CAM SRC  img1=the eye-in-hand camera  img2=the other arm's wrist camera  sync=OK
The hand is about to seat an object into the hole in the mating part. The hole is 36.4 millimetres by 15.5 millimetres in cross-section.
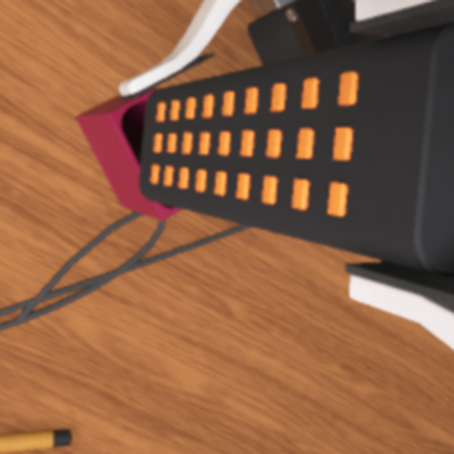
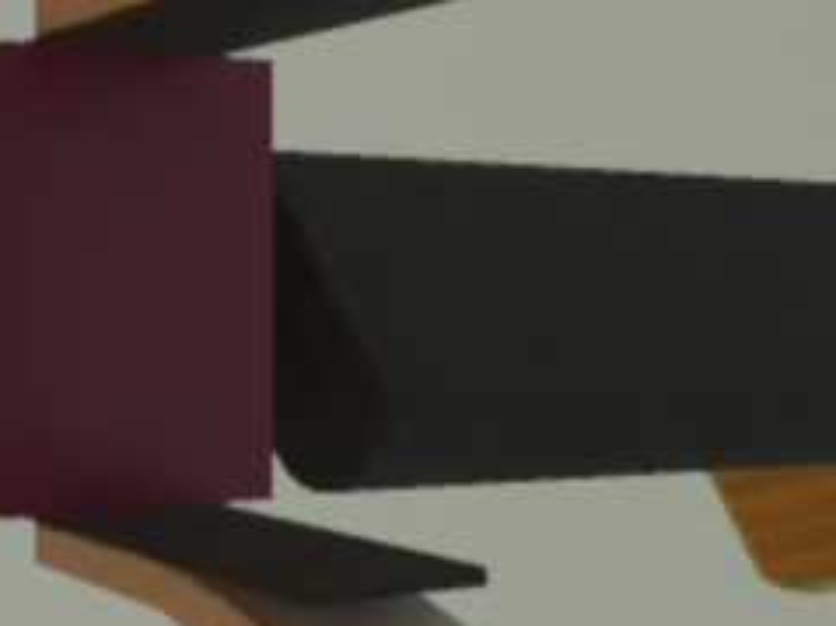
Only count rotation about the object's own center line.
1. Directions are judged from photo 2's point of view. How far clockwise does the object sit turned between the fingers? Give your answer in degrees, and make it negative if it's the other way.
-5

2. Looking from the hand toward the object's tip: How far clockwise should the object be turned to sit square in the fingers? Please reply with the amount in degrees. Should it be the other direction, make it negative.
-5

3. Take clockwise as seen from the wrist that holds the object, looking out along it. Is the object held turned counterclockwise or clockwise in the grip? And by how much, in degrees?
5° clockwise
